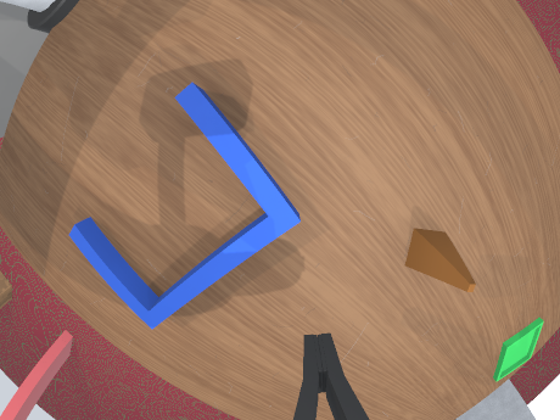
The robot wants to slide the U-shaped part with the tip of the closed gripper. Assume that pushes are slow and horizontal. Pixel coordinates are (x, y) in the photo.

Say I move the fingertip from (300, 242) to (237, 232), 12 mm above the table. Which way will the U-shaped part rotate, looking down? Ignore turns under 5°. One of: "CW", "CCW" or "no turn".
CCW
